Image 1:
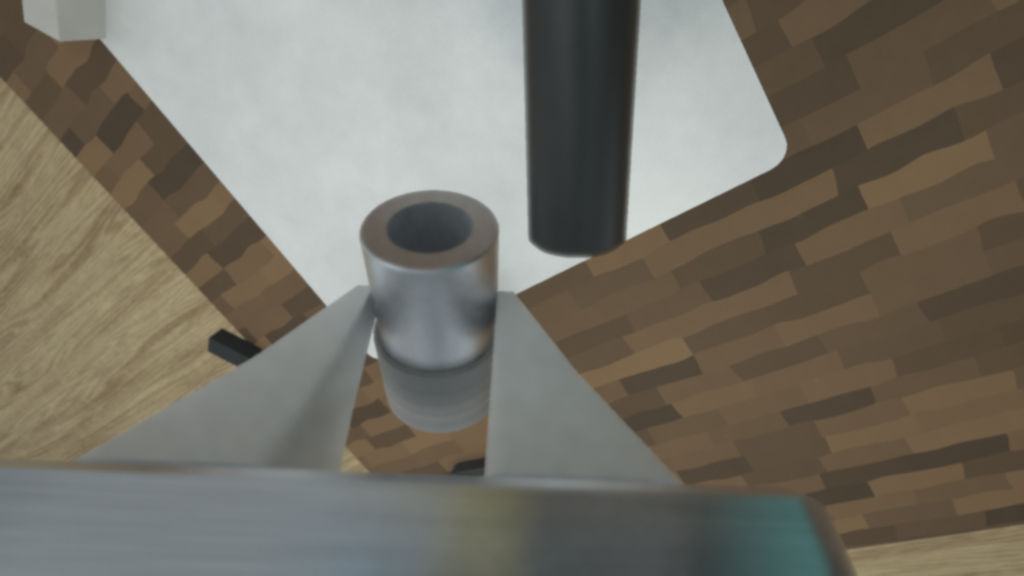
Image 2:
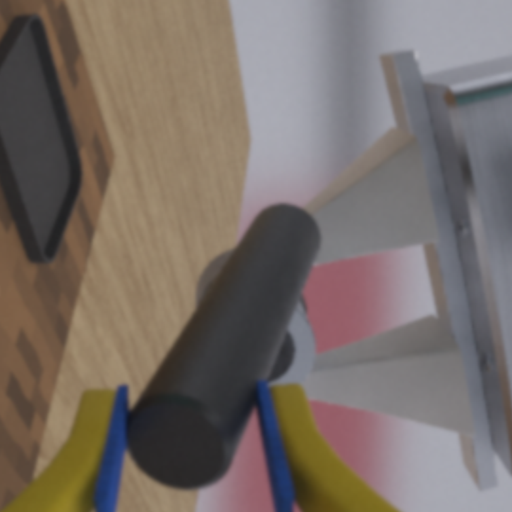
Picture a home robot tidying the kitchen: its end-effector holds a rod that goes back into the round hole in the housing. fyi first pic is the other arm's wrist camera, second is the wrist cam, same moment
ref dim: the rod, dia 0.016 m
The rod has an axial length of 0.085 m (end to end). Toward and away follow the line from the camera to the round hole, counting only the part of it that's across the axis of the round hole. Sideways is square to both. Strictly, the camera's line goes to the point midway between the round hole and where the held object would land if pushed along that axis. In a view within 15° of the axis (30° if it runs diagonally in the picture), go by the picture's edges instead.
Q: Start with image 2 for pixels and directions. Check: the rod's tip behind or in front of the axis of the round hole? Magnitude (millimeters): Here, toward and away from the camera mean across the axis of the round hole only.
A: In front, 25.5 mm
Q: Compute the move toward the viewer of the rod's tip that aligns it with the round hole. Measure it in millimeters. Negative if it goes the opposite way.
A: -25.5
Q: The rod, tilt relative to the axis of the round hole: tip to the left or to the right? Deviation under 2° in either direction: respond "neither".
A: Right
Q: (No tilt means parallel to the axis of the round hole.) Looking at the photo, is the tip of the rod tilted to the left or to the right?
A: To the right.
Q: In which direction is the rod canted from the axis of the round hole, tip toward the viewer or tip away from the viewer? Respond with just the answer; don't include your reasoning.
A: Toward
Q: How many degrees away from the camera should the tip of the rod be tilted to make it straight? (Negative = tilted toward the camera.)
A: 3.4°
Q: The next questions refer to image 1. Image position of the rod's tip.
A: [576, 242]
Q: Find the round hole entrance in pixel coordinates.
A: [430, 226]
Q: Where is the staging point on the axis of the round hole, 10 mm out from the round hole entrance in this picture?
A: [426, 180]
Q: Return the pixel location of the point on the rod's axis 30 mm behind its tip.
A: [580, 41]
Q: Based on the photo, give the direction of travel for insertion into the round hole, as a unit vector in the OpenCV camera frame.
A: [-0.04, 0.73, 0.68]
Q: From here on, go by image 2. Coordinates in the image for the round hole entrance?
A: [260, 351]
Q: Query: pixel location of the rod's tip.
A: [285, 236]
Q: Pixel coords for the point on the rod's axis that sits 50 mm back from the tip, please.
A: [234, 335]
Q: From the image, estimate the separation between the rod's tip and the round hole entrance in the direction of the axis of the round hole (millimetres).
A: 6.8 mm
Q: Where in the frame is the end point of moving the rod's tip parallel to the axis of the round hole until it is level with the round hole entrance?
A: [282, 230]
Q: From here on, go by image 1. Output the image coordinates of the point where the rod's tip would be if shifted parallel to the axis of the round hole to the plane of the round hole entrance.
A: [571, 272]
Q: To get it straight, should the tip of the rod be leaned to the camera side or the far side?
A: Lean it 17.9° to the far side.
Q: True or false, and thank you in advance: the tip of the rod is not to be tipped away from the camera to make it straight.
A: False
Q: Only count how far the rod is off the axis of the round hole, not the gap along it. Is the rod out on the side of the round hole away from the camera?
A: No
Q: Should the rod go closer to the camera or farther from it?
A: Farther
